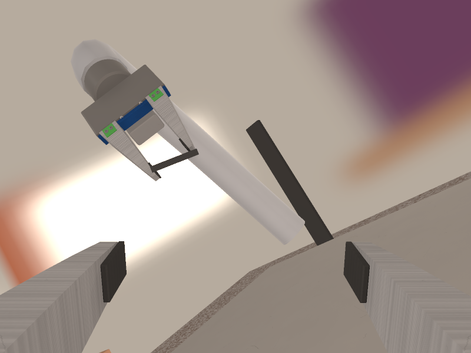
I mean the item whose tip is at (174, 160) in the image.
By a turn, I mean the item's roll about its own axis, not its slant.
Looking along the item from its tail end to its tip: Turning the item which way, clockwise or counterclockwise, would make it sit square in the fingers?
clockwise

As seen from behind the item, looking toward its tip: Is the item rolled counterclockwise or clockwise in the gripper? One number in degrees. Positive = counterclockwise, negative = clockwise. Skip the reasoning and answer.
+17

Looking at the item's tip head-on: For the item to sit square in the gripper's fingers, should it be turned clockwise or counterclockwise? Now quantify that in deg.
counterclockwise, 17°

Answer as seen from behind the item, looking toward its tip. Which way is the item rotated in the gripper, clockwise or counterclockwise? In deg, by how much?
counterclockwise, 17°
